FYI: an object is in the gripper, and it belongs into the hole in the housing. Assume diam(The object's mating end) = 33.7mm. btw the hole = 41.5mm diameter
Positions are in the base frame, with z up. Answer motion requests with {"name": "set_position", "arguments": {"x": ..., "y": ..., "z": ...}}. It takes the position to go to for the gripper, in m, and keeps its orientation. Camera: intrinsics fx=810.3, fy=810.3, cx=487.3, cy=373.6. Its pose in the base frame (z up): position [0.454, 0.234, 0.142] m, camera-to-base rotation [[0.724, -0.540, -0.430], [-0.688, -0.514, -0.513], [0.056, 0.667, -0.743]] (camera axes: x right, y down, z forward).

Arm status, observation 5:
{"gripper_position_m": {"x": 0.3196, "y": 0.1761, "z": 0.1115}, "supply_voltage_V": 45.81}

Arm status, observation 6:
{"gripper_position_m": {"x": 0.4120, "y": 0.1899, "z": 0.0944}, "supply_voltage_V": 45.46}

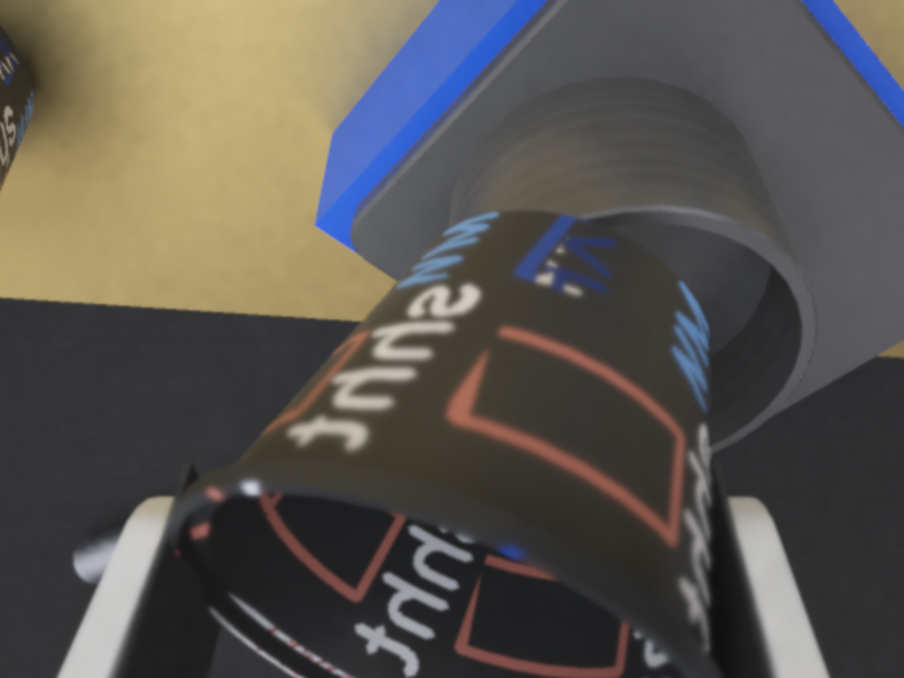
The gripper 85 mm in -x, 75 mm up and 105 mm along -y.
{"name": "set_position", "arguments": {"x": 0.3270, "y": 0.0849, "z": 0.1694}}
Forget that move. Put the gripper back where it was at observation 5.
{"name": "set_position", "arguments": {"x": 0.3196, "y": 0.1761, "z": 0.1115}}
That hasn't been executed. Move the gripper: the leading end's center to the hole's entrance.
{"name": "set_position", "arguments": {"x": 0.4130, "y": 0.1762, "z": 0.0887}}
